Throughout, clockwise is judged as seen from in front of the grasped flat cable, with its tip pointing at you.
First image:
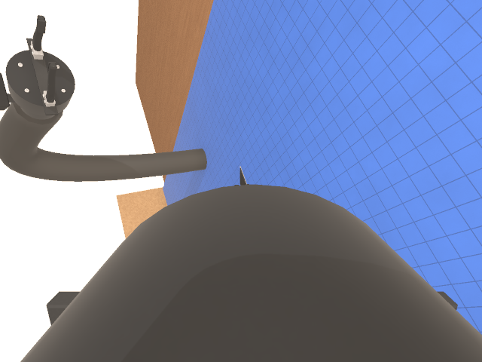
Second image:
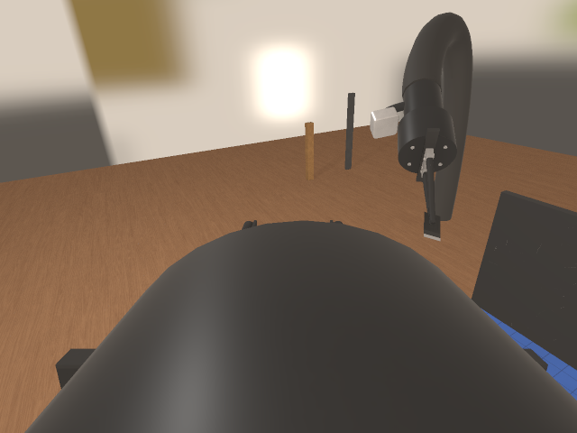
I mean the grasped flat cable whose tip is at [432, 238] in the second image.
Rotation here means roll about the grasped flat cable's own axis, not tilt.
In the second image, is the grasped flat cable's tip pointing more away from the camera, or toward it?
Toward
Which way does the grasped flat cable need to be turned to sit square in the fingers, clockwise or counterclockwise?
Counterclockwise
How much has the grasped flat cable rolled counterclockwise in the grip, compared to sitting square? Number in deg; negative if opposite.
-19
